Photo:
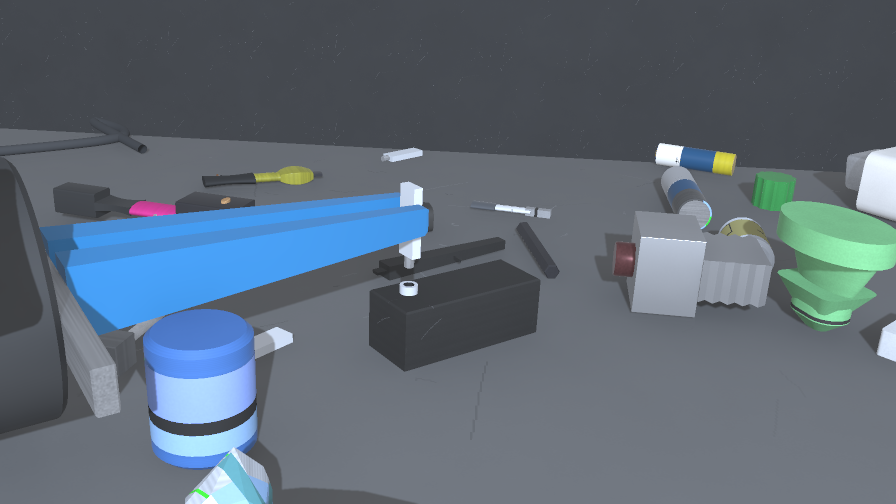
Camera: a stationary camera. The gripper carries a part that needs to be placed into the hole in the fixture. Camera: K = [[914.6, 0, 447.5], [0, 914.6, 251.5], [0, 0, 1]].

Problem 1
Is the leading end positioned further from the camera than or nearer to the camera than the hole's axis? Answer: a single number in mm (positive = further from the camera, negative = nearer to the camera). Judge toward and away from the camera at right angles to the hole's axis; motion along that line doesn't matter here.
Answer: 0.2
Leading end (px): (409, 266)
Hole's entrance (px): (408, 284)
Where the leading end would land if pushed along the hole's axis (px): (408, 284)
